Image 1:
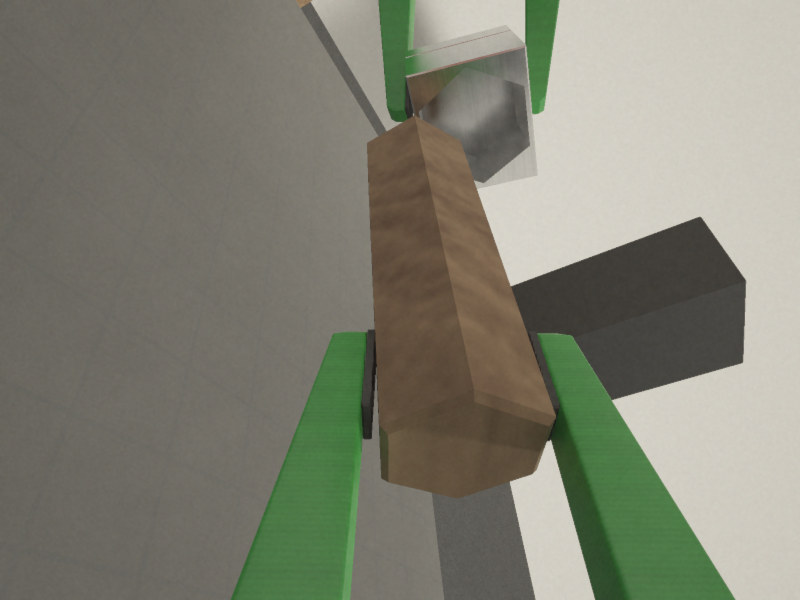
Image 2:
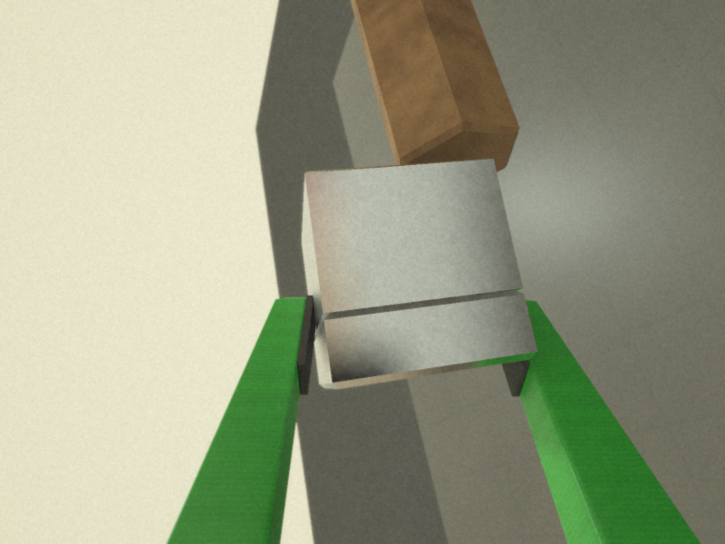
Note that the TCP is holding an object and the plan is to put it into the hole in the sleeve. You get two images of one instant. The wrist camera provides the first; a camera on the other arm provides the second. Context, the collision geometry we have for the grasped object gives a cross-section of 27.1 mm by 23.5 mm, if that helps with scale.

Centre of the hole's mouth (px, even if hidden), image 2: [382, 205]
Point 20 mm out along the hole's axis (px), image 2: [366, 110]
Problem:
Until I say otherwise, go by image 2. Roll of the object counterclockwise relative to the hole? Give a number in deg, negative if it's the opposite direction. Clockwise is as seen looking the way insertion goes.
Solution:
-14
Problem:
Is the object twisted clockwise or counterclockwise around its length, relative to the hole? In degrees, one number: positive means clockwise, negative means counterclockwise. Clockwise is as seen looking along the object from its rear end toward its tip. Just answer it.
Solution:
14
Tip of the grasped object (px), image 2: [458, 166]
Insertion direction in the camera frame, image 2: [0.15, 0.97, -0.22]
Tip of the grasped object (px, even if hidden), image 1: [412, 164]
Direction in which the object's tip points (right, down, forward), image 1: [-0.06, -0.67, 0.74]
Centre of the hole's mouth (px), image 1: [475, 129]
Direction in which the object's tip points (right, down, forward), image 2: [0.21, 0.92, -0.32]
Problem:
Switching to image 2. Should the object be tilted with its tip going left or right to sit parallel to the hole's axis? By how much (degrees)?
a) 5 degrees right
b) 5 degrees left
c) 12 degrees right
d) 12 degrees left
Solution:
b
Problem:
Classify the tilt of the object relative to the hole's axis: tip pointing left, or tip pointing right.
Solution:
Right
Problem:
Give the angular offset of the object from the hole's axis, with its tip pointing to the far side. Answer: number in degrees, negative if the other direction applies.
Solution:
-6
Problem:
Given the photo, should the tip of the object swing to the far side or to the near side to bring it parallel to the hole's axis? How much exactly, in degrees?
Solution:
Far side, 6 degrees
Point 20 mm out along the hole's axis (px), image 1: [484, 156]
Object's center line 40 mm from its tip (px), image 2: [410, 19]
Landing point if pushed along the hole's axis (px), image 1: [412, 153]
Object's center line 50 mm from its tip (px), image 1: [435, 290]
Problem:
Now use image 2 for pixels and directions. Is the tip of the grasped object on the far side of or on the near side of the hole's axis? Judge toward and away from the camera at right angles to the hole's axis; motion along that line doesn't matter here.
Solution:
Far side
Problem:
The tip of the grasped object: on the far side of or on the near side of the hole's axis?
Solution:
Far side
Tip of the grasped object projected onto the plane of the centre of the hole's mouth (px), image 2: [465, 202]
